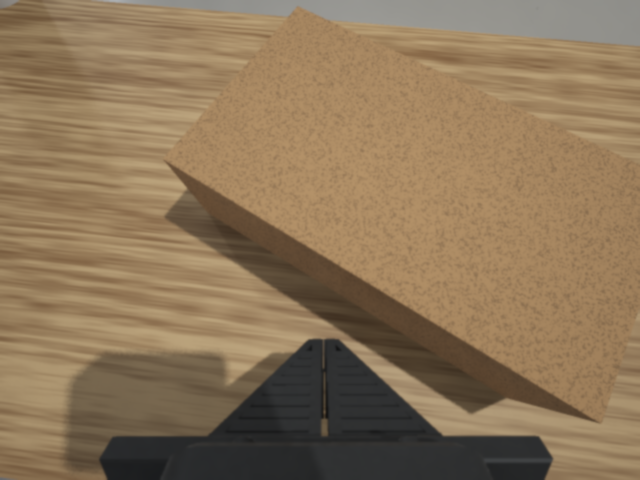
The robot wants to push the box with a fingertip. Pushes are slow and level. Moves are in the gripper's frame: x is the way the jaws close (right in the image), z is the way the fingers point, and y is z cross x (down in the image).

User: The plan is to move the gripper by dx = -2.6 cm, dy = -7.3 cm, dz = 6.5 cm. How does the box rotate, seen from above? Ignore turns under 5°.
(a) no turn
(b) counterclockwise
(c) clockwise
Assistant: c

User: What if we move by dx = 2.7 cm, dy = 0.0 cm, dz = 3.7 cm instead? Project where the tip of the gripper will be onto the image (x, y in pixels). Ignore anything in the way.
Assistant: [380, 288]

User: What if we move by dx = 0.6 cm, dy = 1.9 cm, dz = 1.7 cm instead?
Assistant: [336, 351]

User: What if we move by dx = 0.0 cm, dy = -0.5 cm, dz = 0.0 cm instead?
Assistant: [323, 331]

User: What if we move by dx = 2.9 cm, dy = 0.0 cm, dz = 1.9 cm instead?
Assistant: [393, 311]
